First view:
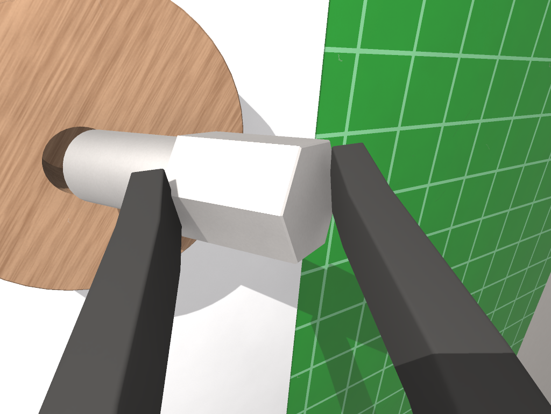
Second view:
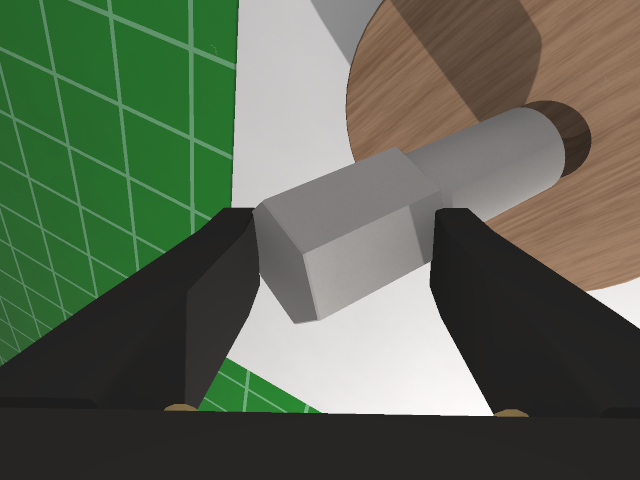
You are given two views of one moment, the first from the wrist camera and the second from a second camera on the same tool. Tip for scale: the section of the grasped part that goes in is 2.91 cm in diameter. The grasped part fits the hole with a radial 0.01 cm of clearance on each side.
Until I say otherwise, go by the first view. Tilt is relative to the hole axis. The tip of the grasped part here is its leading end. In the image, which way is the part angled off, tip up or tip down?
Tip down
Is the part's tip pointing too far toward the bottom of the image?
Yes
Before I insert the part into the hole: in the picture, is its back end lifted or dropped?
Lifted
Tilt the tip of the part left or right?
Right
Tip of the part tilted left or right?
Left
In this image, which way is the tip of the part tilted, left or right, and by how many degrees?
Left, 27 degrees
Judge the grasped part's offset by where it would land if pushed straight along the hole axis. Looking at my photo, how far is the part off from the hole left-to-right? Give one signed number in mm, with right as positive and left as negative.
+3.9 mm
